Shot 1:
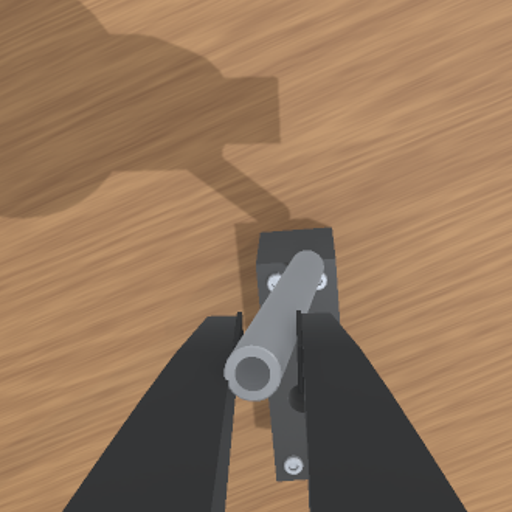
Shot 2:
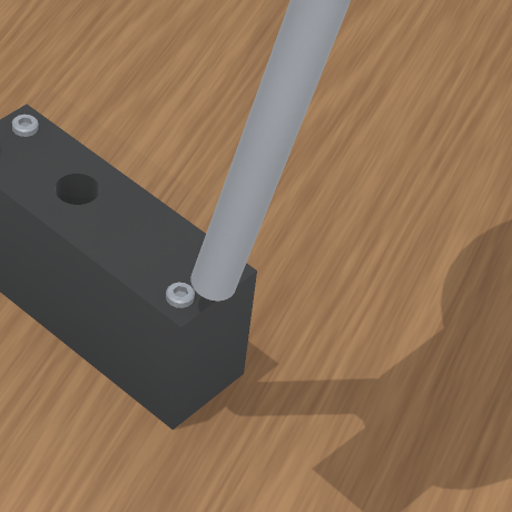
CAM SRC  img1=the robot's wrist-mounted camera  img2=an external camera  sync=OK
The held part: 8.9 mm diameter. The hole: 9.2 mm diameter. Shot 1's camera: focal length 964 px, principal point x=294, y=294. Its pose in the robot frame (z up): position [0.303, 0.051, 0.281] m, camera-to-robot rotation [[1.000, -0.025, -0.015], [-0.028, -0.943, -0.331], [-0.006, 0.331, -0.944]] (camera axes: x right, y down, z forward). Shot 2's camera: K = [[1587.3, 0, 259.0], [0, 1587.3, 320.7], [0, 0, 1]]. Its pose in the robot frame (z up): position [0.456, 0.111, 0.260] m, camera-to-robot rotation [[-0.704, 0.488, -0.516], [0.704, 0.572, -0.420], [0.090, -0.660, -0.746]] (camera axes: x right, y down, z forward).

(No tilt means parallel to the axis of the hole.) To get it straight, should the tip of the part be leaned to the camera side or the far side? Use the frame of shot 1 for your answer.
Lean it 9° to the camera side.
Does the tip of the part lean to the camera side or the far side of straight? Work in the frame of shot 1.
It leans to the far side, by 9°.
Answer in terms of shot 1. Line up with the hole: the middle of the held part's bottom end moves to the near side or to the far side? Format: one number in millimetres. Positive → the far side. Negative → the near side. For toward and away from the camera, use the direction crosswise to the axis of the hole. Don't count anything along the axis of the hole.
41
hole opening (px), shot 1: x=304, y=398
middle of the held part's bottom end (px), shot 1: x=307, y=267
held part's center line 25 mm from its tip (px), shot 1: x=299, y=283
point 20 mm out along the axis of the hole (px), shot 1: x=304, y=430
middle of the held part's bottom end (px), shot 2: x=213, y=282
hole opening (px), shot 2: x=77, y=189
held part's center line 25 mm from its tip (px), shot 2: x=246, y=195
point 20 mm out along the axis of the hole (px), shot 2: x=77, y=115
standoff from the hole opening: 7 mm
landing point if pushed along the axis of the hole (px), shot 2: x=210, y=308
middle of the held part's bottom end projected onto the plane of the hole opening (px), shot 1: x=307, y=258
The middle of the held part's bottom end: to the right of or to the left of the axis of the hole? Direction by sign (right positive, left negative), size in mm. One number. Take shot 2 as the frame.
28
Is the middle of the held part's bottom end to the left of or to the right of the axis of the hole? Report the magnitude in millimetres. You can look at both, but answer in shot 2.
right, 28 mm
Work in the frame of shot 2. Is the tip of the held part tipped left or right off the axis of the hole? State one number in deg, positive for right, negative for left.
-10
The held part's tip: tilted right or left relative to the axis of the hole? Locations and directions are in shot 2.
left
